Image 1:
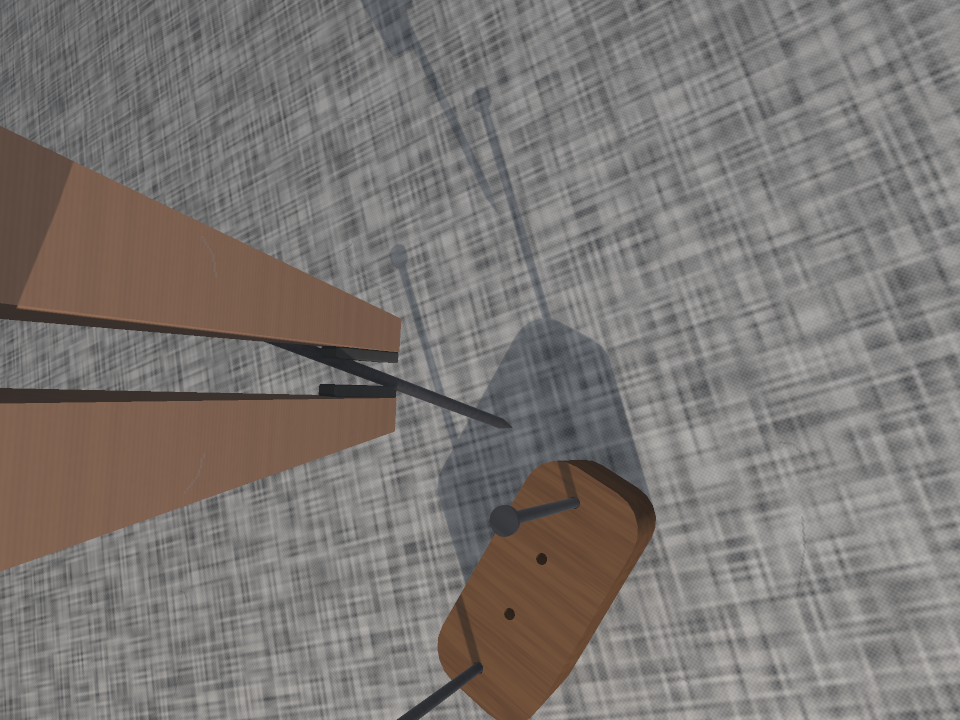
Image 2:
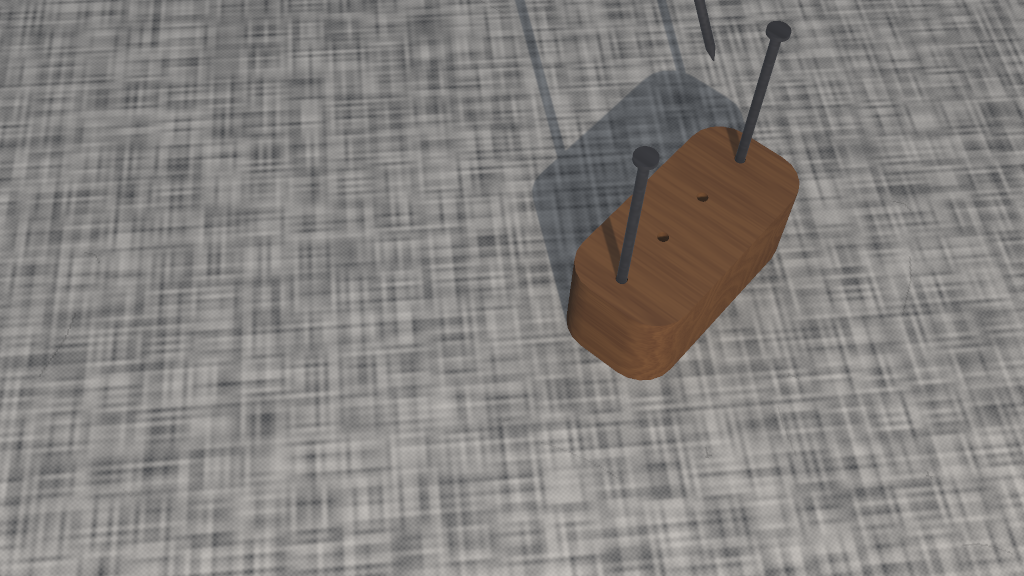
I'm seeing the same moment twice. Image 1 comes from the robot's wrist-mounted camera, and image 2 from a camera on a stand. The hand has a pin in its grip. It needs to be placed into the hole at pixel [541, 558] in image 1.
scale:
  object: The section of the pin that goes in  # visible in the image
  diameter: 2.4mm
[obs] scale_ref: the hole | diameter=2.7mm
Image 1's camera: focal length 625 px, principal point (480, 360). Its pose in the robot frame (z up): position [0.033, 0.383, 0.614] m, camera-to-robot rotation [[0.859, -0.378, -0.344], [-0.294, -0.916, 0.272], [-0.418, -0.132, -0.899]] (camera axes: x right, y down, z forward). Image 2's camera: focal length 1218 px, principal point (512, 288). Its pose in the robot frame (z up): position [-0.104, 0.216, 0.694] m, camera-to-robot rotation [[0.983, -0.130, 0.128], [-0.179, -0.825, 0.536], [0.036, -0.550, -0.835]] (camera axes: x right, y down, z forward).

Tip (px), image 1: (511, 427)
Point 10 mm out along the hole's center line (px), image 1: (526, 566)
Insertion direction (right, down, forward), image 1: [0.42, 0.13, 0.90]
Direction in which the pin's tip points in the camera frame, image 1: [0.71, 0.32, 0.62]
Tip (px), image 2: (713, 60)
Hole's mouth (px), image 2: (702, 197)
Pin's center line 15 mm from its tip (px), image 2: (700, 4)
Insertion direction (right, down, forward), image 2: [-0.04, 0.55, 0.83]
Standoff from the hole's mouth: 0.0139 m
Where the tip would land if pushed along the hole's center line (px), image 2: (703, 100)
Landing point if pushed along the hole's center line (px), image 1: (533, 429)
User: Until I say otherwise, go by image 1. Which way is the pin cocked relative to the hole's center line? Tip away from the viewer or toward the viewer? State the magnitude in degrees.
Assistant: Toward, 20 degrees
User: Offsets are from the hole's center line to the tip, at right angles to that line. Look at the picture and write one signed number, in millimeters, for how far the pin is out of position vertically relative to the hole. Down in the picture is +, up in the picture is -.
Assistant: -29.5 mm
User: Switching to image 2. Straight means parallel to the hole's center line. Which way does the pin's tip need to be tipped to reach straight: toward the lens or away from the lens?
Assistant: Away from the lens, by 11°.
